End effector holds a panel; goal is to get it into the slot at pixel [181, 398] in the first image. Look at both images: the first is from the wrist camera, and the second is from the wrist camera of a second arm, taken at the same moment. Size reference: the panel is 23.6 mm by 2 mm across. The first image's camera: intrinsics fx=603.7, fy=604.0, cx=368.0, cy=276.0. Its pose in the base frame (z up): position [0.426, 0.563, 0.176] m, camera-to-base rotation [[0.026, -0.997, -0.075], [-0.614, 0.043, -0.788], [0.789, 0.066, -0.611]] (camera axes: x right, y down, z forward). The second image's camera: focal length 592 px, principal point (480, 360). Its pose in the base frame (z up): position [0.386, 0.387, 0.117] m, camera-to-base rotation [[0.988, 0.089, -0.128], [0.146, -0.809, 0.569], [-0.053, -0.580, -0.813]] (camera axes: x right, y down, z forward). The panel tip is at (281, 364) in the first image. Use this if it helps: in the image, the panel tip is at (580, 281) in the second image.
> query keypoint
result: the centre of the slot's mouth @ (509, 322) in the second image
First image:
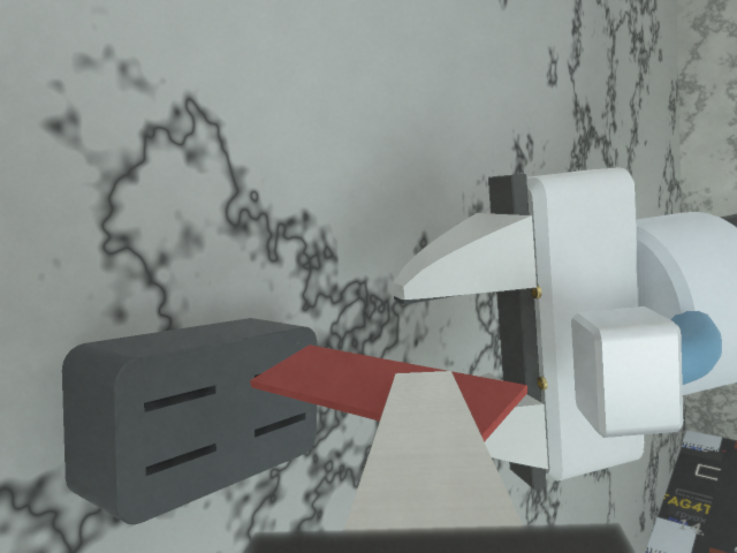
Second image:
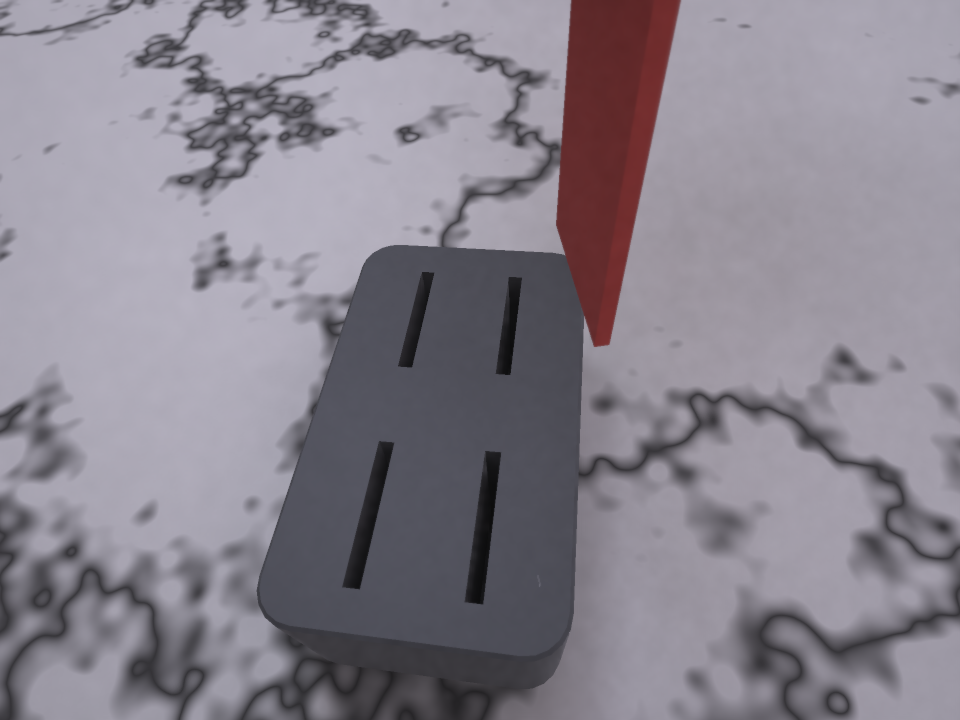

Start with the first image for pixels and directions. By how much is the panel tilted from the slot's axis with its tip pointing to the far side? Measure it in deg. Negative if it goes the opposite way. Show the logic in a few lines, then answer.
If it were straight, the panel would be seen about 46° from end-on
It's seen about 46° from end-on
Its tail end leans 46 - 46 = 0°
So: 0
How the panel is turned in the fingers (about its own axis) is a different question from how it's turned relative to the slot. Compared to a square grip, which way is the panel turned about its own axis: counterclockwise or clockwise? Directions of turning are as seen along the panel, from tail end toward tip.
Counterclockwise
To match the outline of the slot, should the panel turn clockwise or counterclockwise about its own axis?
Clockwise
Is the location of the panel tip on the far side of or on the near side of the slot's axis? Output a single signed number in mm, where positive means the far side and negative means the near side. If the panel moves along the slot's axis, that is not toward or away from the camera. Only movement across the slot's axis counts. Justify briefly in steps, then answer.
The first image: tip at (281, 364), slot at (181, 398)
The second image: tip at (580, 281), slot at (509, 322)
Let g be the gap along the axis, d the offset away from the first image's camera, and s the offset downward in the first image
s ≈ -16.1 mm
In the first image it looks 22.2 mm out along the axis: 0.61 g + 0.79 d + 0.05 s = 22.2
In the second image it looks 5.7 mm out along the axis: 0.63 g - 0.68 d + 0.38 s = 5.7
Solving: g = 27.4 mm, d = 8.0 mm
So: +8.0
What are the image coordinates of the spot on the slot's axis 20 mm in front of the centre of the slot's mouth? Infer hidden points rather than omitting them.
(225, 411)
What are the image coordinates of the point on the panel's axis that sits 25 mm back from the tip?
(349, 380)
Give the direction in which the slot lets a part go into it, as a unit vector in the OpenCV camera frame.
[-0.79, -0.07, 0.61]
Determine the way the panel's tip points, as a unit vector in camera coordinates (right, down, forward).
[-0.79, -0.07, 0.61]
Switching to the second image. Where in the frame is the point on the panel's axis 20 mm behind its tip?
(595, 159)
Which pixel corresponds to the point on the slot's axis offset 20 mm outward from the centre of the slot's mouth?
(508, 247)
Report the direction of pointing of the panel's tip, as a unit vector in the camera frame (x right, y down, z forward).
[0.05, 0.58, 0.81]
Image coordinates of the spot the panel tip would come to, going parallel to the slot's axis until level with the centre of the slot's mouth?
(567, 386)
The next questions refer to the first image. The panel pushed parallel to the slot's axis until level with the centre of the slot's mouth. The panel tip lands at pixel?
(219, 351)
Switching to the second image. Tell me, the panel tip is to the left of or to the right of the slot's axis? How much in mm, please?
Right, 11.2 mm
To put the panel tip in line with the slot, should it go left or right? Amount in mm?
Left, 11.2 mm
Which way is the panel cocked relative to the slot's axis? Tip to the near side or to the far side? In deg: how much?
0°
